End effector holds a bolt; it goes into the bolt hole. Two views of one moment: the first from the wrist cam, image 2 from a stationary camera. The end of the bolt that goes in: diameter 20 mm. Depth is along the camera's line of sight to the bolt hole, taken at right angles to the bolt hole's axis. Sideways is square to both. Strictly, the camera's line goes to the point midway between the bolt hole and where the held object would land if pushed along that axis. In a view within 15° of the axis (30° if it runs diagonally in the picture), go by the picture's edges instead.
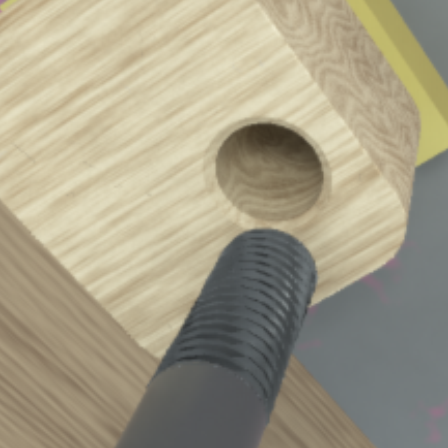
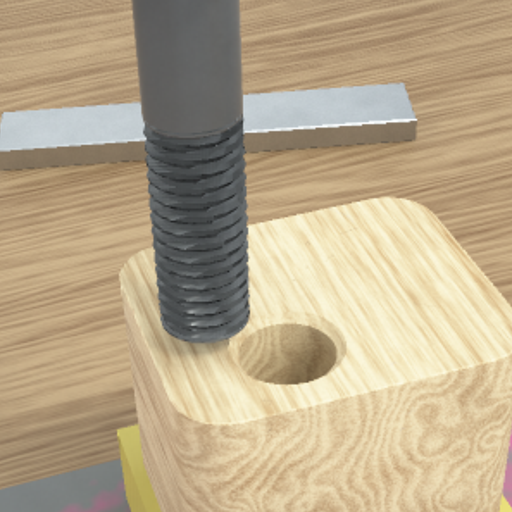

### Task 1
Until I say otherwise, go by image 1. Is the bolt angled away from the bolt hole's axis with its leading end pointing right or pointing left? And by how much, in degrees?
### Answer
Right, 1.5°
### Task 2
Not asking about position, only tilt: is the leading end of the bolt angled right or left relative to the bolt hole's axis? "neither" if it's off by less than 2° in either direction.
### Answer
neither
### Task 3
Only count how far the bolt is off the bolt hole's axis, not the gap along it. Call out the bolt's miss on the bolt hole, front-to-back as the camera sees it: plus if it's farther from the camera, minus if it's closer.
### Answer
+17 mm
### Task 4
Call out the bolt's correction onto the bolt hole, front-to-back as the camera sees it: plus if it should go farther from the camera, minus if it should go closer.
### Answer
-17 mm
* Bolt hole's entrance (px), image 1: [267, 177]
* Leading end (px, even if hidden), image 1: [270, 269]
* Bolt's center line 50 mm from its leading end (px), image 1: [203, 417]
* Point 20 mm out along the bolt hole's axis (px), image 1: [247, 221]
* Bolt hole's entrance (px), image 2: [287, 346]
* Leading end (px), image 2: [205, 318]
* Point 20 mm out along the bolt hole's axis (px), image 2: [286, 270]
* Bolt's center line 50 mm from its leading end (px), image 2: [192, 105]
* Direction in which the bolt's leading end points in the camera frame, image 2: [0.06, 0.77, 0.64]
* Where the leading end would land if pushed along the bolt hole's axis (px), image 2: [206, 334]
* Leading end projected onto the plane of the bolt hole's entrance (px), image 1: [273, 259]
